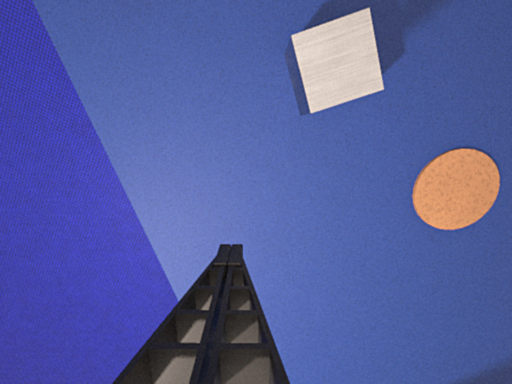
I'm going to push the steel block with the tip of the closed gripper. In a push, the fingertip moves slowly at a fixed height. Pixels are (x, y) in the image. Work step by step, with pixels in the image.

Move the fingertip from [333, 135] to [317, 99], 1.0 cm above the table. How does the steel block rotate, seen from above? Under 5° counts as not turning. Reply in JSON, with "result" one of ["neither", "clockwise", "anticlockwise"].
Center of mass: [329, 70]
Looking along the push, its line passes 1.7 cm left of the center of mass.
Pushing on the left turns it clockwise.
Answer: {"result": "clockwise"}
